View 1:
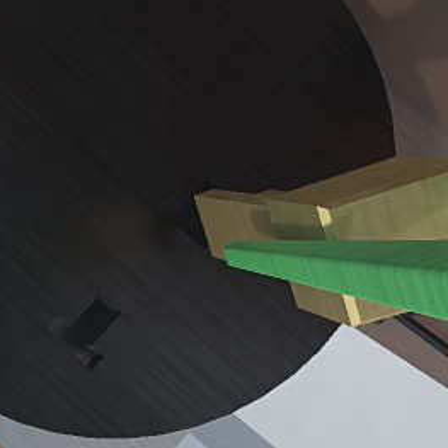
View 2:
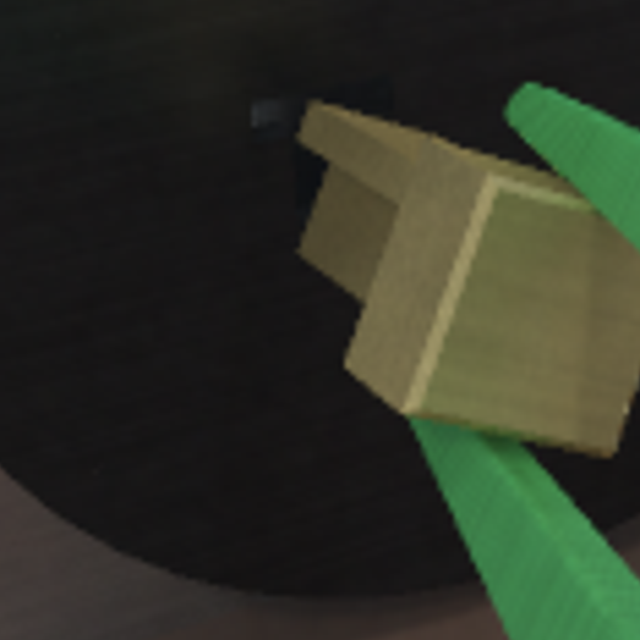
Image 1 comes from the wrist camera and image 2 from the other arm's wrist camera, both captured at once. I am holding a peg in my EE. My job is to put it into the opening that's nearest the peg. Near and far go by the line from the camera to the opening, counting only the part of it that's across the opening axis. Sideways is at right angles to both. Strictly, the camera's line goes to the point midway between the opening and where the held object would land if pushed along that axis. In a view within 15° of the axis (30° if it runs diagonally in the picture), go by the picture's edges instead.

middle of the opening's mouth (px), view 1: (202, 205)
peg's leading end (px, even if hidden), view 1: (235, 214)
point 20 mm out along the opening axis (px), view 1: (255, 201)
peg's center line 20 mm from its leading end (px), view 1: (285, 223)
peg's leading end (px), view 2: (349, 187)
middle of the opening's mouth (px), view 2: (326, 154)
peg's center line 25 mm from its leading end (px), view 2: (435, 244)
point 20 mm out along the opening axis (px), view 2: (393, 225)
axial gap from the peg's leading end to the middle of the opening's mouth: 12.7 mm
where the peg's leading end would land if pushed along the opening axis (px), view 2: (307, 144)
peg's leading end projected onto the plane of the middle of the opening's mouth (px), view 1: (203, 216)

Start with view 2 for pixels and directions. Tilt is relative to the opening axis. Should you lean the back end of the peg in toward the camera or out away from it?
away

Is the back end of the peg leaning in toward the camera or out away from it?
toward

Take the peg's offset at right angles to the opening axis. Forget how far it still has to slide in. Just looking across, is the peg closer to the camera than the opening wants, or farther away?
closer

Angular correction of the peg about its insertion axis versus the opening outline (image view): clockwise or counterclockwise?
counterclockwise

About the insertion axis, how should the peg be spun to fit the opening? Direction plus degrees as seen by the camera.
CCW 27.4°
